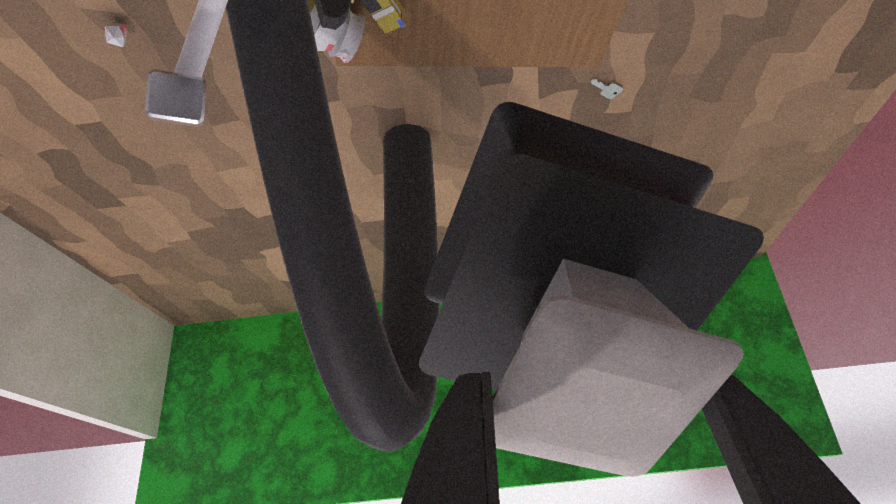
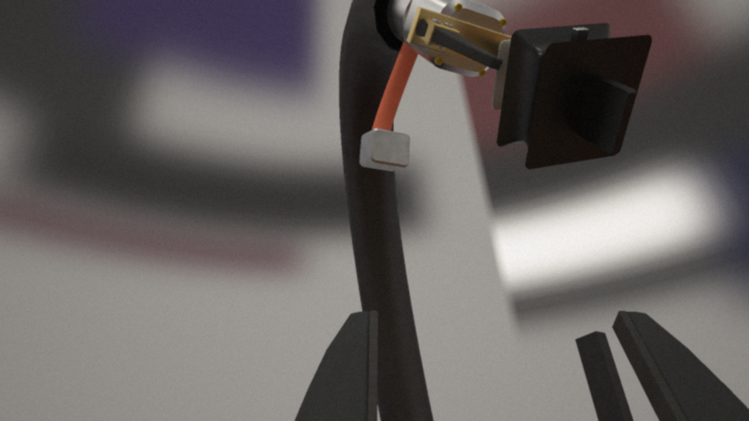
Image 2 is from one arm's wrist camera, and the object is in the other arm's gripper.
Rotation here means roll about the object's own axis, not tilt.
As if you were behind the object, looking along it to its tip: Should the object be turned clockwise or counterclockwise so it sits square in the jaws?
Counterclockwise

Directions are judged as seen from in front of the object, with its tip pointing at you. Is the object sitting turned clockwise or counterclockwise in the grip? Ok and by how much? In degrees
18 degrees counterclockwise

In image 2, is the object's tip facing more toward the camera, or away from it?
Toward

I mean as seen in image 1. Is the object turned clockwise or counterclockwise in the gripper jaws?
Clockwise

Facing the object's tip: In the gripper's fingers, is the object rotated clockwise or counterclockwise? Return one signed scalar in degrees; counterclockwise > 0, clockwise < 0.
18
